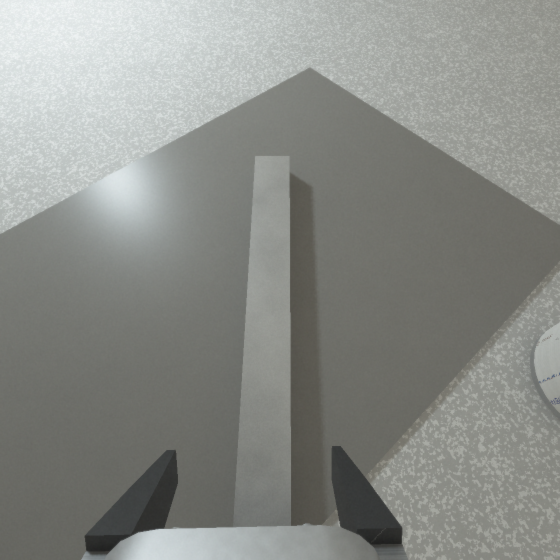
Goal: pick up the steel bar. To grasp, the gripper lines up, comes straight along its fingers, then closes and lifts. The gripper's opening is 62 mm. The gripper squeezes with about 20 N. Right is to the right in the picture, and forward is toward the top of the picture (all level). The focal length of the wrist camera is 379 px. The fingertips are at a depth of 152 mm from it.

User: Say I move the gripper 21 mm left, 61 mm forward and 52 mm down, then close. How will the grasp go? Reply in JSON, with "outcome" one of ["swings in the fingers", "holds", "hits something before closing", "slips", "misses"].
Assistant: {"outcome": "hits something before closing"}

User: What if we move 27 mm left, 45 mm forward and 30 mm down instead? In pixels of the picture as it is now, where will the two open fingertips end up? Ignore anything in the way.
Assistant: (150, 375) and (267, 372)

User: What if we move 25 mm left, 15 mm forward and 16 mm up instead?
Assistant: (106, 420) and (267, 416)

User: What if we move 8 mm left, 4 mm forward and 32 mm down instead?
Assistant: (177, 461) and (307, 458)

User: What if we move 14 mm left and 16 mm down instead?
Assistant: (154, 468) and (295, 465)

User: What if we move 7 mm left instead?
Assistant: (160, 465) and (315, 462)

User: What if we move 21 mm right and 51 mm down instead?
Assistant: (240, 473) and (360, 470)

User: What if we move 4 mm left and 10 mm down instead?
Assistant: (172, 467) and (319, 464)
